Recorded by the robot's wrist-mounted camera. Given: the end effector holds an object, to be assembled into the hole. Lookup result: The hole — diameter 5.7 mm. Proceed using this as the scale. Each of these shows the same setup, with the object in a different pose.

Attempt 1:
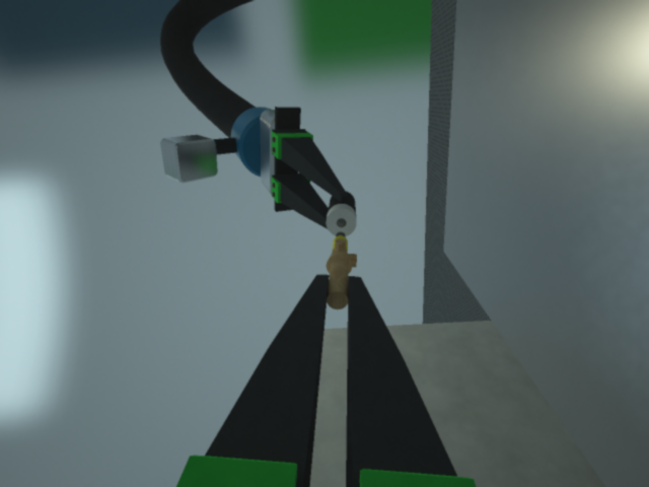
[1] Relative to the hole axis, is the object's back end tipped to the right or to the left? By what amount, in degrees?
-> 0°
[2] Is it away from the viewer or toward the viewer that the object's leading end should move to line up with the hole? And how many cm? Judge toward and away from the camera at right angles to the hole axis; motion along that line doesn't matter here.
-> 0.00 cm
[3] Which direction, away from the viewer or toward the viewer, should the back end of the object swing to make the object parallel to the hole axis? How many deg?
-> 0°
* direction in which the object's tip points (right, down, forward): [0.06, -0.41, 0.91]

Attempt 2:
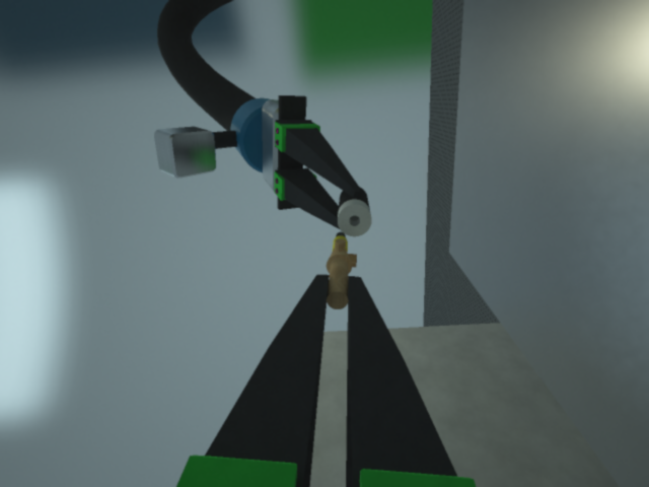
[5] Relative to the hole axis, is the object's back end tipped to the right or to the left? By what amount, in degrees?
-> 0°
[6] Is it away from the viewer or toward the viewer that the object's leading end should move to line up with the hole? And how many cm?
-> toward, 0.84 cm
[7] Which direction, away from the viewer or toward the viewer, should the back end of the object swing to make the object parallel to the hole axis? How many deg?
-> 0°
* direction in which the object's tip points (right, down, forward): [0.06, -0.41, 0.91]

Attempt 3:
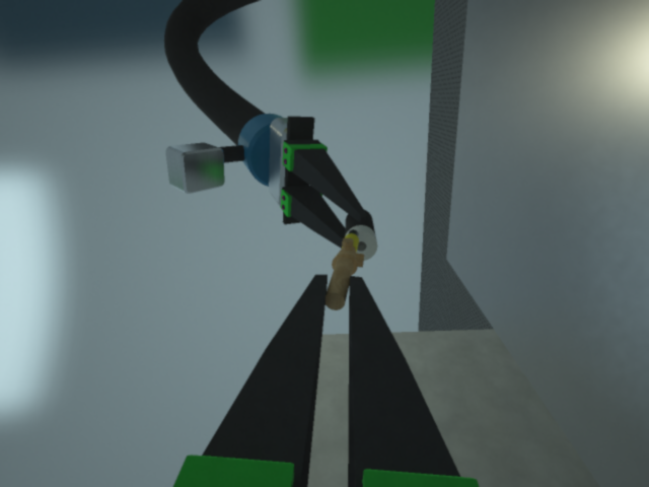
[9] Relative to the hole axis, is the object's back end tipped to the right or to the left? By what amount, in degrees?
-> left, 7°
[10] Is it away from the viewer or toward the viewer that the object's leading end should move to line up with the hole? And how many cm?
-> away, 0.90 cm
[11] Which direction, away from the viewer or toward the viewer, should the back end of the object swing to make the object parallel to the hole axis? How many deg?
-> toward, 1°
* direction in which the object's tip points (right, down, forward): [0.19, -0.43, 0.88]

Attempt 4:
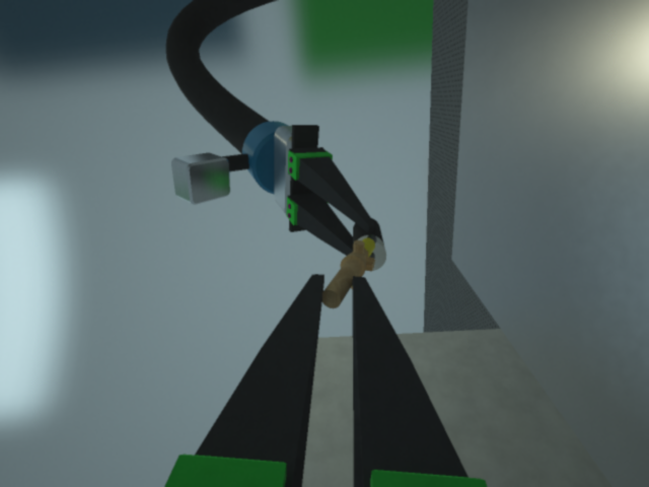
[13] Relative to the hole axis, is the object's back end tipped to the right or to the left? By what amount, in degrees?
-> left, 18°
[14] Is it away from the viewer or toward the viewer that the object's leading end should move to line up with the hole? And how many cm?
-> away, 1.11 cm
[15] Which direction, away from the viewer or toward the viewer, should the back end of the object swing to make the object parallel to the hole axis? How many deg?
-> away, 4°
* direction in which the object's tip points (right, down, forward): [0.37, -0.38, 0.85]

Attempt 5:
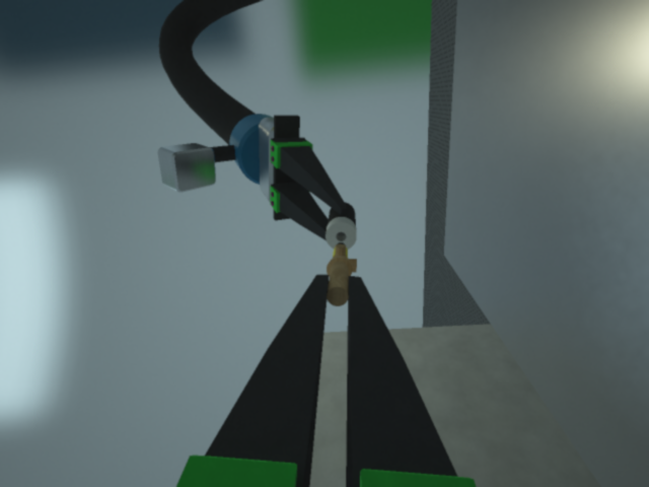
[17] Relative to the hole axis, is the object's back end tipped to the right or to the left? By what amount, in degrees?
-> 0°
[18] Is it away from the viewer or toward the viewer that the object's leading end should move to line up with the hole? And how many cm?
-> toward, 0.01 cm
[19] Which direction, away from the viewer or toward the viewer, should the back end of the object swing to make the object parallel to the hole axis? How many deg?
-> away, 7°
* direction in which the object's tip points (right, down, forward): [0.07, -0.29, 0.96]
